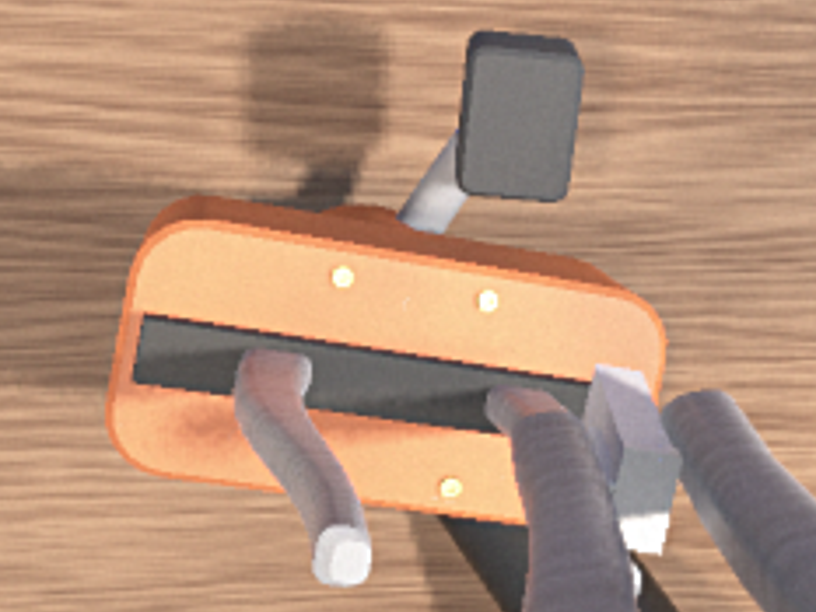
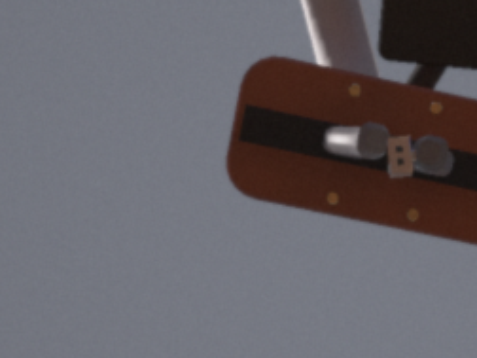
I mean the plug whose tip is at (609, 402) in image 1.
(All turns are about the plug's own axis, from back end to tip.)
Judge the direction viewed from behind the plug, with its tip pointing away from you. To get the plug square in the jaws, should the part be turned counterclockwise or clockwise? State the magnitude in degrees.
Counterclockwise, 18 deg
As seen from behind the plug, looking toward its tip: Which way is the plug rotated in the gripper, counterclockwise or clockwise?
Clockwise
